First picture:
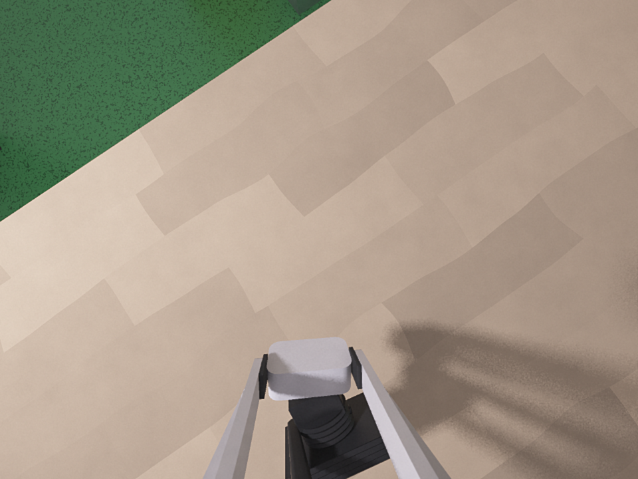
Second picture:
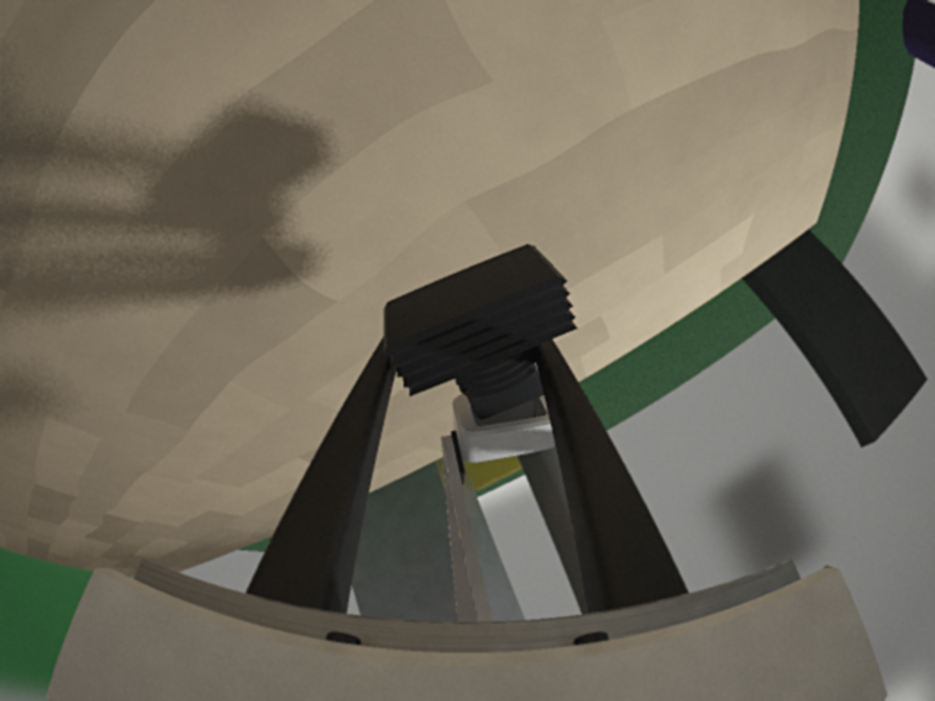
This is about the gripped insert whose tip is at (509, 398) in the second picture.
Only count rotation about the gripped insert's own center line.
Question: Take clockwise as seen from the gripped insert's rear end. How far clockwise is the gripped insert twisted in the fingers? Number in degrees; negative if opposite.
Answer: -10.9
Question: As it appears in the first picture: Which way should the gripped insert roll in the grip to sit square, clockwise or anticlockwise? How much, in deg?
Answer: 10.9 degrees anticlockwise
